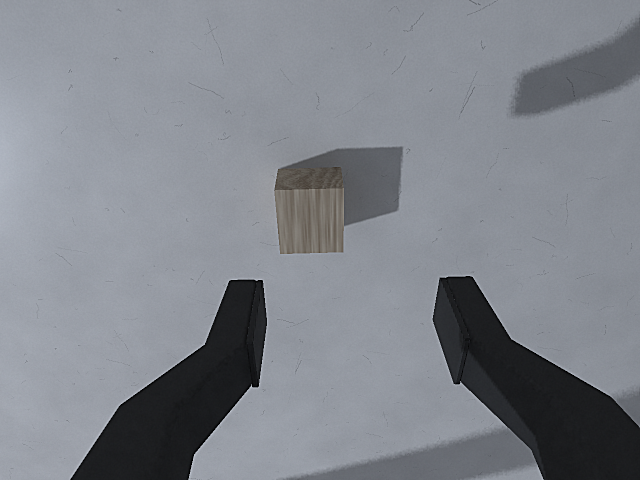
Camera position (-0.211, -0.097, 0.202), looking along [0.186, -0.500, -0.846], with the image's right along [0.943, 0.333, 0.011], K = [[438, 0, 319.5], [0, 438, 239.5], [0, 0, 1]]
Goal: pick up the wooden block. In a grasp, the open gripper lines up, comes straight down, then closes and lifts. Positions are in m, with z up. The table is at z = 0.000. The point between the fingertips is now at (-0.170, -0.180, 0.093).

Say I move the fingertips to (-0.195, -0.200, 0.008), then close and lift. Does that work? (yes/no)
no
